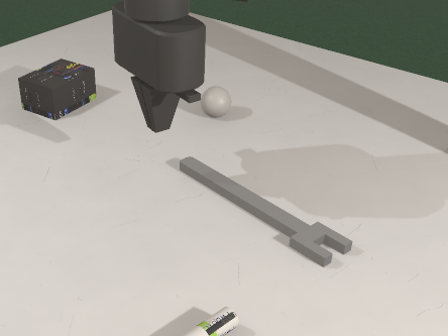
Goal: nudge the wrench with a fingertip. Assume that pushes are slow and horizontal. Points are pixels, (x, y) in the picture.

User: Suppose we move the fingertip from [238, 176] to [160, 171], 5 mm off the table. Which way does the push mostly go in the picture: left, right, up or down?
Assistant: left

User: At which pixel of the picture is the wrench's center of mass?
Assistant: [260, 208]

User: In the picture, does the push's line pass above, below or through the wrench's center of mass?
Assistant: Above it

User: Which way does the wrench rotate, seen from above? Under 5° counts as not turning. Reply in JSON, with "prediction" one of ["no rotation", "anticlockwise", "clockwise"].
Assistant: {"prediction": "anticlockwise"}
